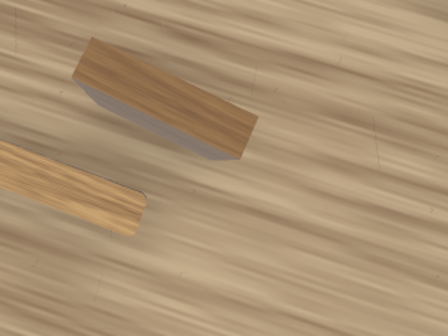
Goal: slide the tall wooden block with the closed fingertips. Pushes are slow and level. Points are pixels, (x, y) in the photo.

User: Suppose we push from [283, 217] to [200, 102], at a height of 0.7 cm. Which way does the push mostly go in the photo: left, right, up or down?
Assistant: up

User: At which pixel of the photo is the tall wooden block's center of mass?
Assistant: [162, 109]

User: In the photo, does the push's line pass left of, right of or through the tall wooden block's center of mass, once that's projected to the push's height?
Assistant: Right of it

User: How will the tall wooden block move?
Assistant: It slides, and turns counterclockwise by about 25° (seen from above).
